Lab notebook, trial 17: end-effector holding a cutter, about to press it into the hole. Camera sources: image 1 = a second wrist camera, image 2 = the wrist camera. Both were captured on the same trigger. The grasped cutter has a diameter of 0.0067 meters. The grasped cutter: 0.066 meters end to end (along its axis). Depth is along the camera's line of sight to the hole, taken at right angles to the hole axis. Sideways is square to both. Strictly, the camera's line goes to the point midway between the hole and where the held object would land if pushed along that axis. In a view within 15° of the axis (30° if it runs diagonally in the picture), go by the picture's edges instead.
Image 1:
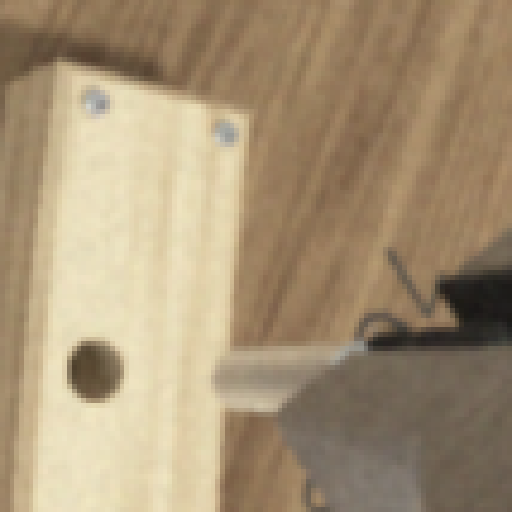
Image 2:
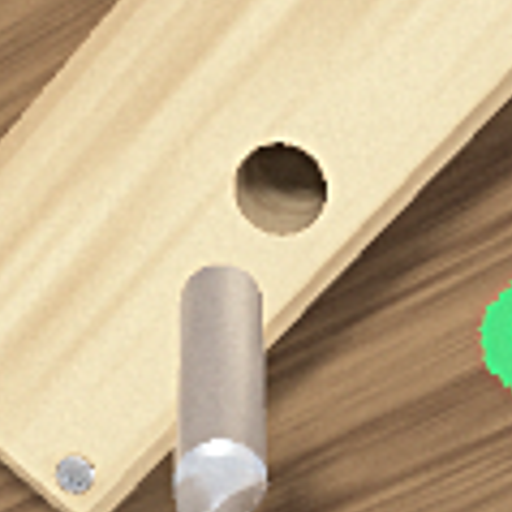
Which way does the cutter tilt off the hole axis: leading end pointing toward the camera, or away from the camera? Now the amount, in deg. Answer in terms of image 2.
3° toward
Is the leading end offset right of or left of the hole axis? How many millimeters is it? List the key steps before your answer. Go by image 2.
Leading end at [221, 298], hole at [280, 189]
Gap along the axis ≈ 33.7 mm
Pushed straight in, it lands at [284, 186]
Its miss has a component of 2.5 px right
Scale that way ≈ 10.71 px/mm
Offset = 2.5 / 10.71 = 0.2 mm
So: 0.2 mm right
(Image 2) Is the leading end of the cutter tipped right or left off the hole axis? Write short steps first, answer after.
Leading end at [221, 298]
30 mm back along its center line: [221, 488]
If it were straight, that would be at [145, 429]
The difference has a component of 94.9 px right
At about 14.12 px/mm, that's 94.9 / 14.12 = 6.7 mm
Its tail end leans asin(6.7 / 30) = 13° that way, so its leading end points left
So: left
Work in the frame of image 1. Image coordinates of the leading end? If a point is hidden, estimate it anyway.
[237, 379]
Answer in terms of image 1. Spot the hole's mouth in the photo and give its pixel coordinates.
[95, 370]
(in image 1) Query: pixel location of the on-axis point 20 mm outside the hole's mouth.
[173, 372]
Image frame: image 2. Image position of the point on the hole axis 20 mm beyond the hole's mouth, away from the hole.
[244, 252]
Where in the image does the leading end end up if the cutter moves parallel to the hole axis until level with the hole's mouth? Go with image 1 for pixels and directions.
[94, 374]
